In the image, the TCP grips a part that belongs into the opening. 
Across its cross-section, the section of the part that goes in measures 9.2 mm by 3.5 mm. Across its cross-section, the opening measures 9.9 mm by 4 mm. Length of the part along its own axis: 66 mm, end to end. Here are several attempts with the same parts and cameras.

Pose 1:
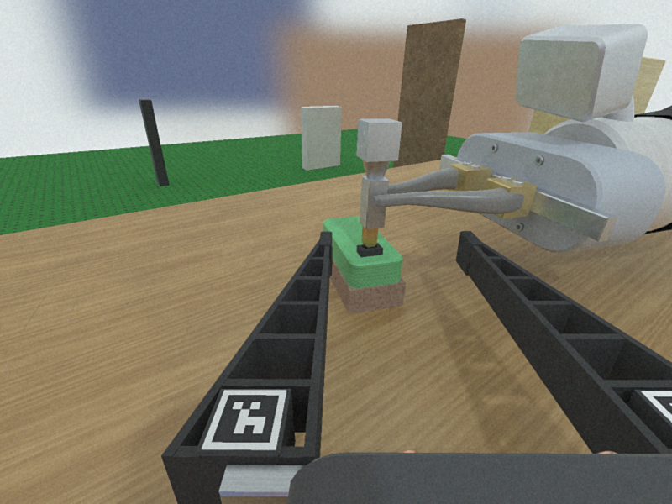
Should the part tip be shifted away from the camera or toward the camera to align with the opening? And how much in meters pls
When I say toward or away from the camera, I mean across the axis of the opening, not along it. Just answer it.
0.0000 m
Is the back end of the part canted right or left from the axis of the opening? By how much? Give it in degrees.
0 deg
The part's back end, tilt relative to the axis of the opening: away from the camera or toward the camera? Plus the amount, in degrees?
0 deg
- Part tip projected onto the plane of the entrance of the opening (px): [370, 246]

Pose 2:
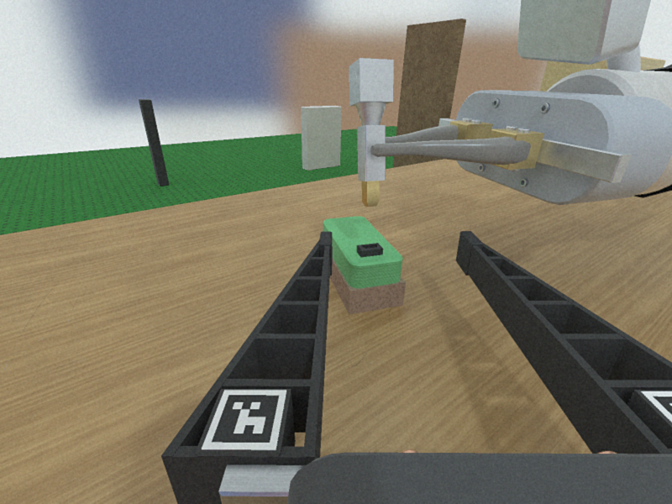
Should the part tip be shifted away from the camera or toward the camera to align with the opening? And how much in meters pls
0.0051 m away
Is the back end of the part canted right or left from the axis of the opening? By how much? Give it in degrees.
5 deg left
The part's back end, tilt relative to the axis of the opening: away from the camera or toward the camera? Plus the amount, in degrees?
12 deg away
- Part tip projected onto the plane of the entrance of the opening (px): [368, 250]

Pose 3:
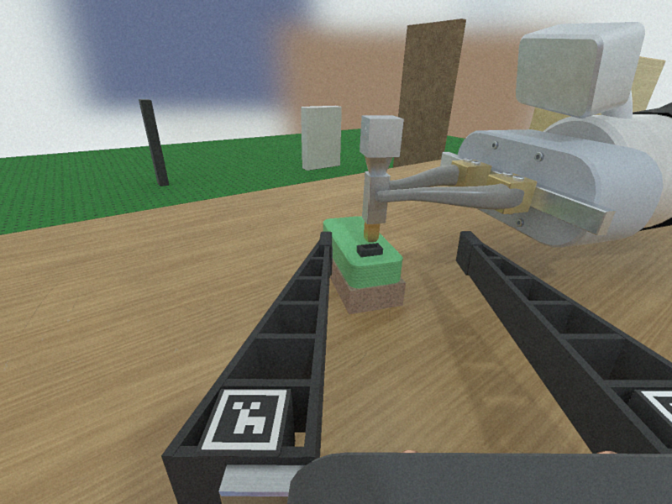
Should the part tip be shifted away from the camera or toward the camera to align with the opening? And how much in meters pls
0.0039 m toward
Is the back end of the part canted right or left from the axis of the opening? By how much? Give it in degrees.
0 deg
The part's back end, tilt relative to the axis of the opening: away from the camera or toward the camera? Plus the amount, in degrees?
0 deg
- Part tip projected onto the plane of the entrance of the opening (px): [371, 243]

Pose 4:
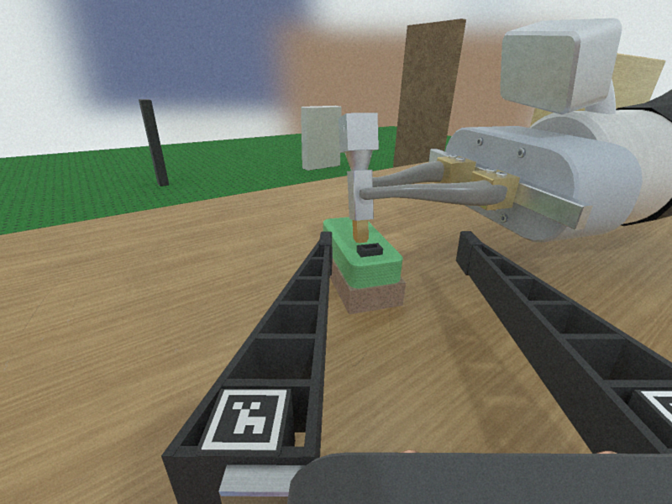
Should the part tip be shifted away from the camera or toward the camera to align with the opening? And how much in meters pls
0.0016 m away
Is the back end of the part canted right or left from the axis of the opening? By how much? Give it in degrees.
6 deg left
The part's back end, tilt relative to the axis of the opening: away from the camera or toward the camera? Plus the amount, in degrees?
15 deg away
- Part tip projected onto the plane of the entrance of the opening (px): [361, 247]

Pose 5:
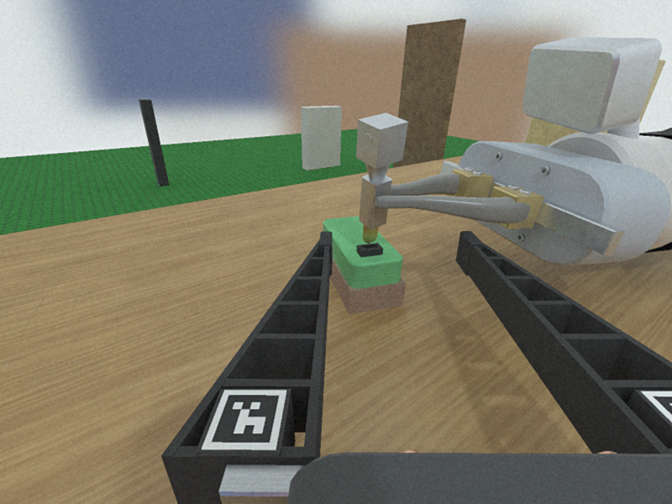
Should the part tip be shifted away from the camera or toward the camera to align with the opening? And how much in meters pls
0.0000 m
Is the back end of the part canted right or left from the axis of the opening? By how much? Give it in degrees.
1 deg right
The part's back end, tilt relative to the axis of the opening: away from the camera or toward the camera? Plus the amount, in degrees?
12 deg toward
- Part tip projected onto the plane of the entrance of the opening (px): [370, 246]

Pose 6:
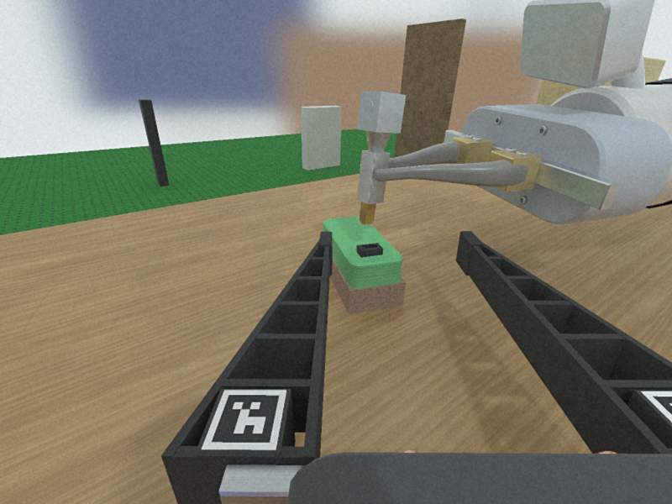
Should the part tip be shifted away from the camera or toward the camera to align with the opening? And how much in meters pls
0.0037 m toward
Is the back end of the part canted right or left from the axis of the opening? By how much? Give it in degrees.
3 deg right
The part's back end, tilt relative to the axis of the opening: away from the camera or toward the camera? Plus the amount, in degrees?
5 deg away
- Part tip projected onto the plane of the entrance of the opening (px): [365, 243]

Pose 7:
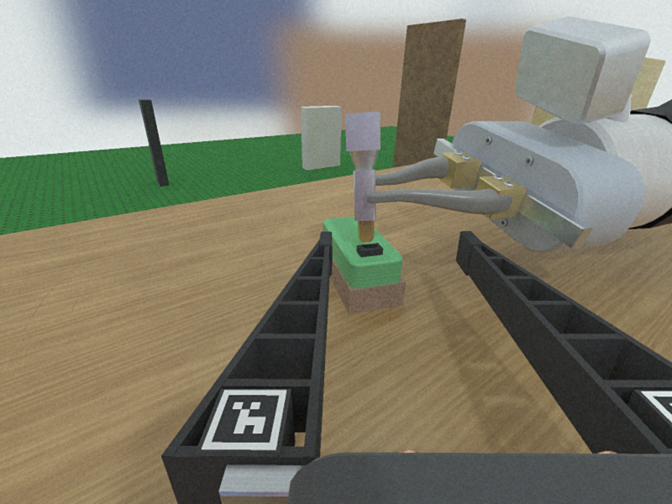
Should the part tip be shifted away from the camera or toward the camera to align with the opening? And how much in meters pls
0.0011 m away
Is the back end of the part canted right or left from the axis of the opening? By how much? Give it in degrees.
5 deg left
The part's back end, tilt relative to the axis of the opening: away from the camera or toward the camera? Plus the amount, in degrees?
11 deg away
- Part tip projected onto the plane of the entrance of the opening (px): [365, 246]
